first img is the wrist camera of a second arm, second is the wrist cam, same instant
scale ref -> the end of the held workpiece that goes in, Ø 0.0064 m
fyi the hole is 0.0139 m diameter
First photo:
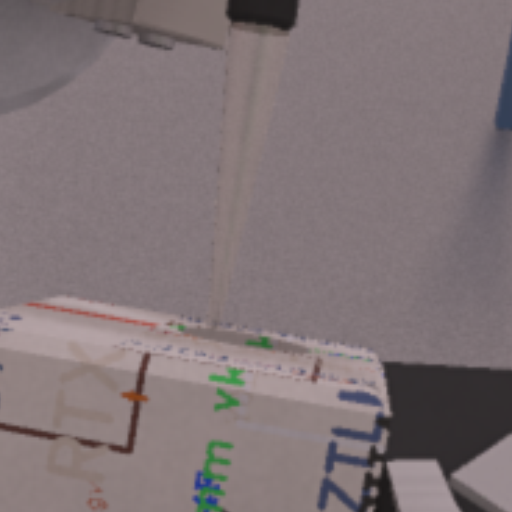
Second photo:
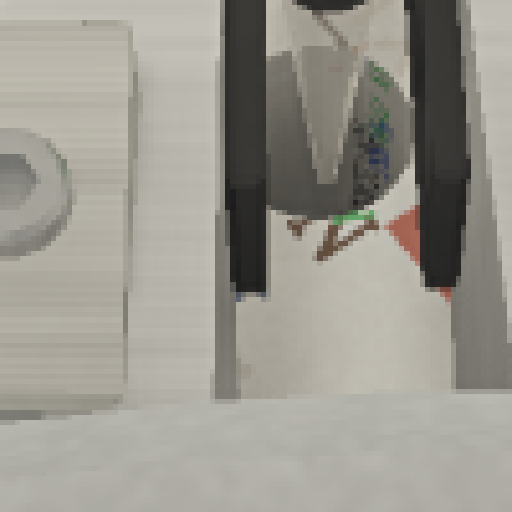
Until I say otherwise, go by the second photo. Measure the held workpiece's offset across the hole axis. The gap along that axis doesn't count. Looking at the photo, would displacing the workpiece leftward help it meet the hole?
Yes
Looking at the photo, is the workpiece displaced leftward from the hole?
No
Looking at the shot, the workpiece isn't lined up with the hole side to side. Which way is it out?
Right
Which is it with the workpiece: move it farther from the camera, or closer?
Move it farther from the camera, 3.9 mm.
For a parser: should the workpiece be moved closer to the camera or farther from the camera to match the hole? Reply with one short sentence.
It should be moved farther from the camera.
